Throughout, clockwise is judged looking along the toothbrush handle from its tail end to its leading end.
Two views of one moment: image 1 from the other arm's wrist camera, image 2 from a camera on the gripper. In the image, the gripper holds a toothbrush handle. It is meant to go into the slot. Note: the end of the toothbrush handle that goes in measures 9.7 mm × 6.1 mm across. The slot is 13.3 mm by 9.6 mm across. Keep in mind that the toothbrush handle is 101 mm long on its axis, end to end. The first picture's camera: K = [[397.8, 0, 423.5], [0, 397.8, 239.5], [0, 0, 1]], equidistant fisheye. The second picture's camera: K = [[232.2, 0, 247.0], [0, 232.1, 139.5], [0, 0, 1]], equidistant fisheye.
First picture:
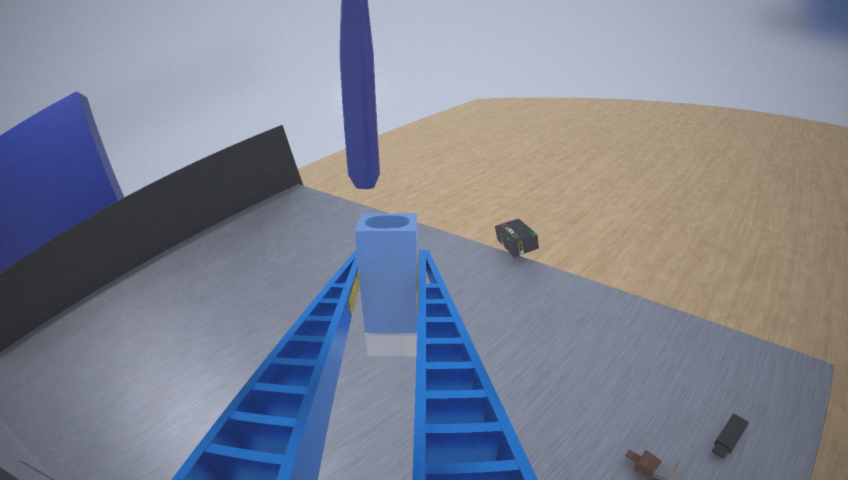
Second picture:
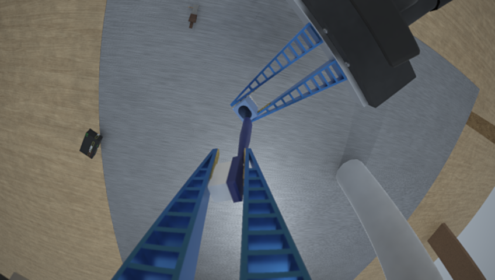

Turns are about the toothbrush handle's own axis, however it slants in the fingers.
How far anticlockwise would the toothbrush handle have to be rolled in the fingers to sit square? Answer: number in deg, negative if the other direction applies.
-14

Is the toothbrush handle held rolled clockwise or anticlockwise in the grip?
anticlockwise
